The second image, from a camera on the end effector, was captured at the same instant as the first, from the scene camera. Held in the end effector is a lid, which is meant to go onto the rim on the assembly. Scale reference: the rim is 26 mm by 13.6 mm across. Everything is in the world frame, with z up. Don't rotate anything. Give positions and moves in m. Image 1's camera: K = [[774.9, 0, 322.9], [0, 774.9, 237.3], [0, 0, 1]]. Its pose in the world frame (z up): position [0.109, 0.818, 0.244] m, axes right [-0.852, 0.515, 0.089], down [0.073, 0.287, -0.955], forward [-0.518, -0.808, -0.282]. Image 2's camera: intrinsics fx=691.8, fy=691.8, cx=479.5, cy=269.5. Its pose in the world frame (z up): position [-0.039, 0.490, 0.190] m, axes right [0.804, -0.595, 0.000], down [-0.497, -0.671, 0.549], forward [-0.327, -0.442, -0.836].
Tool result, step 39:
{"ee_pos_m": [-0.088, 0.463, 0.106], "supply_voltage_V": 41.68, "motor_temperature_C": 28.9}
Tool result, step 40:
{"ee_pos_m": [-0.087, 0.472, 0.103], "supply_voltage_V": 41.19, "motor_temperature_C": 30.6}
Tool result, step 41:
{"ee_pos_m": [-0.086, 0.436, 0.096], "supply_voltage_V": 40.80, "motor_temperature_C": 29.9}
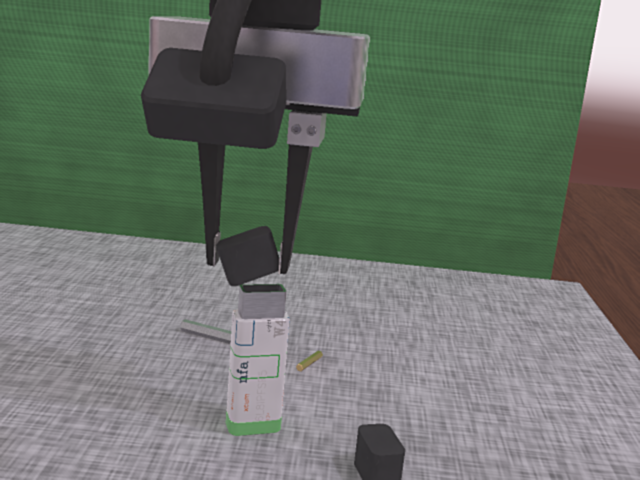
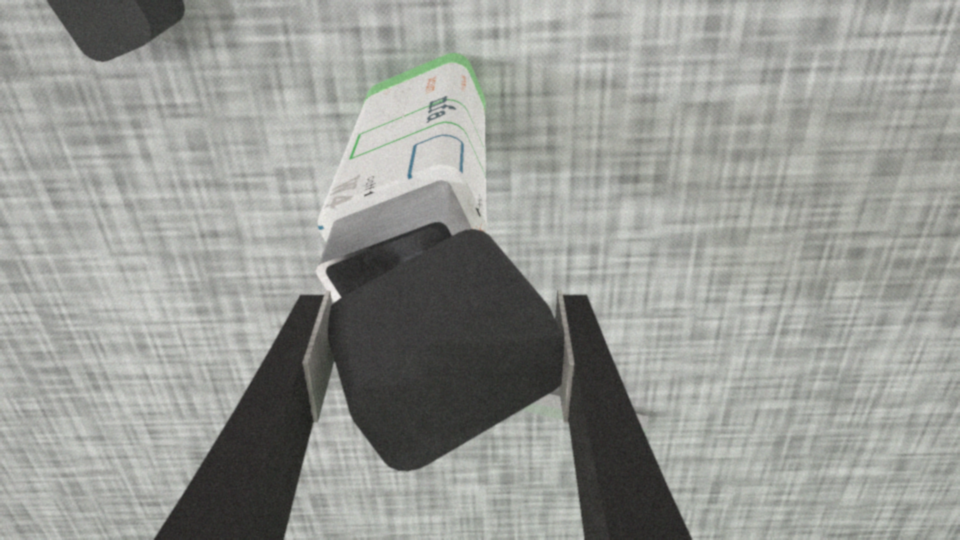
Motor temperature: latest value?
29.9 C
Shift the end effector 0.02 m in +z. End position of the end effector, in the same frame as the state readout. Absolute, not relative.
[-0.086, 0.436, 0.116]
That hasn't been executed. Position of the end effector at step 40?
[-0.087, 0.472, 0.103]
